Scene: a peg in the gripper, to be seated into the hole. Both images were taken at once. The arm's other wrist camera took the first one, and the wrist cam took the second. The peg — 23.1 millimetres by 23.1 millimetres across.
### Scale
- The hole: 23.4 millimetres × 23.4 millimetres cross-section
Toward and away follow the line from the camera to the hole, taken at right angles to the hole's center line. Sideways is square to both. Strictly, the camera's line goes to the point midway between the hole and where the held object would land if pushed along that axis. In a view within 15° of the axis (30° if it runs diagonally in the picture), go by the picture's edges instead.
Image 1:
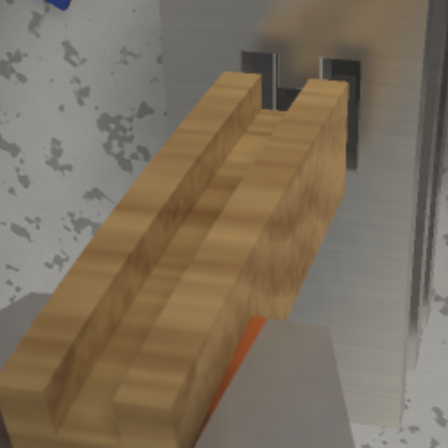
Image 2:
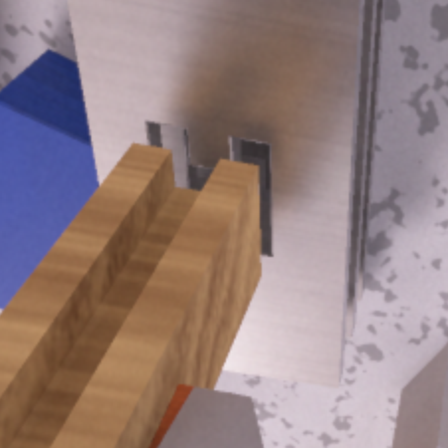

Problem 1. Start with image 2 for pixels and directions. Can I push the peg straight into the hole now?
Yes. It's lined up and straight, so push it straight in.
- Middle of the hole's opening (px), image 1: (299, 112)
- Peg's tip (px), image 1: (285, 132)
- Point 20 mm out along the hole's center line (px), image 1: (266, 161)
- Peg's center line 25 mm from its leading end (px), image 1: (241, 202)
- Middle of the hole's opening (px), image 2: (212, 192)
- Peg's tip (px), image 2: (201, 213)
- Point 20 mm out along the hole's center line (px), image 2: (185, 241)
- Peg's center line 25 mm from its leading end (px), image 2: (163, 280)
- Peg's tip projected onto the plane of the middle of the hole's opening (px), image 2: (212, 192)
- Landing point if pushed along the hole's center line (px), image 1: (299, 112)
